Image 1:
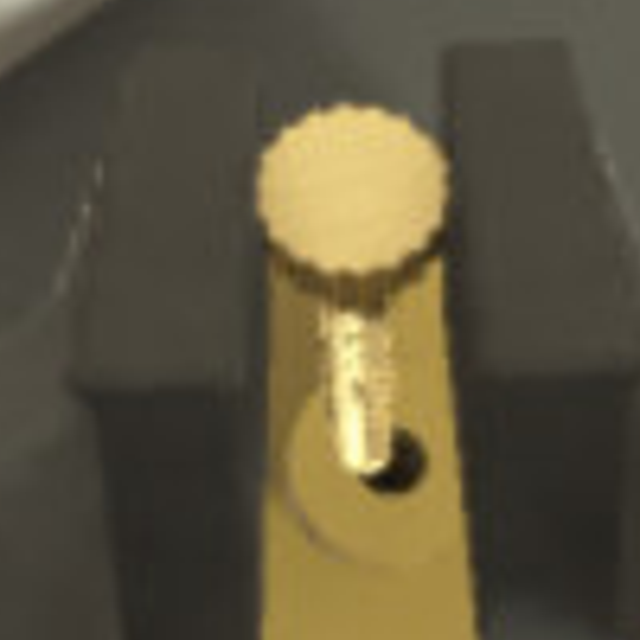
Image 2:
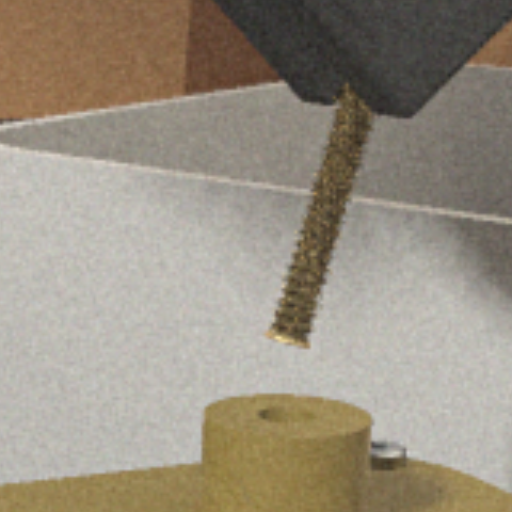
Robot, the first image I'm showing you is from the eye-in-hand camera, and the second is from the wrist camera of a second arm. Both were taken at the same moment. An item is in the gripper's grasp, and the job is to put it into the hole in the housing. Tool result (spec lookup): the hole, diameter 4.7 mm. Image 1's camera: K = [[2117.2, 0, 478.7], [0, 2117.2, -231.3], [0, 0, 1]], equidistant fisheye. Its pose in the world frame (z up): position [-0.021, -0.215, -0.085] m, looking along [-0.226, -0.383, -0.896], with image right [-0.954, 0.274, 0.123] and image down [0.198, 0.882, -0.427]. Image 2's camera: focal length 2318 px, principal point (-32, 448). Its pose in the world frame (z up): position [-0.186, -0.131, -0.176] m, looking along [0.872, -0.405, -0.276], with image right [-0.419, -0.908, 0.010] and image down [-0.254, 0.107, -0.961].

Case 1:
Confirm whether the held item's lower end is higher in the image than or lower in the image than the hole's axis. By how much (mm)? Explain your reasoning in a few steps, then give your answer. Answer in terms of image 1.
Bottom at (360, 444), hole at (391, 461)
Gap along the axis ≈ 5.3 mm
Pushed straight in, it lands at (354, 454)
Its miss has a component of 5.8 px toward the top of the picture
Scale that way ≈ 15.11 px/mm
Offset = 5.8 / 15.11 = 0.4 mm
Answer: 0.4 mm higher
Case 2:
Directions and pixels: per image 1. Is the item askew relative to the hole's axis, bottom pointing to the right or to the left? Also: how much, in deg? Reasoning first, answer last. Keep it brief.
Bottom at (360, 444)
30 mm back along its center line: (352, 210)
If it were straight, that would be at (403, 369)
The difference has a component of 51.4 px to the left
At about 20.21 px/mm, that's 51.4 / 20.21 = 2.5 mm
Its top leans asin(2.5 / 30) = 5° that way, so its bottom points to the right
Answer: 5° right
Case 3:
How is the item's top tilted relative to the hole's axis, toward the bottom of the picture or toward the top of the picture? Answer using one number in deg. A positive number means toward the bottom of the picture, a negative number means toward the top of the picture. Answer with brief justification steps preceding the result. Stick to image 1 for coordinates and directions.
Bottom at (360, 444)
30 mm back along its center line: (352, 210)
If it were straight, that would be at (403, 369)
The difference has a component of 162.4 px toward the top of the picture
At about 19.67 px/mm, that's 162.4 / 19.67 = 8.3 mm
Its top leans asin(8.3 / 30) = 16° that way, so its bottom points toward the bottom of the picture
Answer: -16
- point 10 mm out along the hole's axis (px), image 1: (405, 442)
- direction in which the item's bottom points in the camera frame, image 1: [-0.03, 0.66, 0.75]
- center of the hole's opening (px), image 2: (287, 415)
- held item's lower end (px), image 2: (286, 342)
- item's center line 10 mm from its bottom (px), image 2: (323, 220)
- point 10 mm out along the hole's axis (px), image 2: (293, 290)
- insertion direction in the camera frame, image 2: [-0.01, 0.96, 0.28]
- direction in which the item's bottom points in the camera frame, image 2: [-0.27, 0.95, 0.14]
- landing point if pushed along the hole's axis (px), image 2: (283, 407)
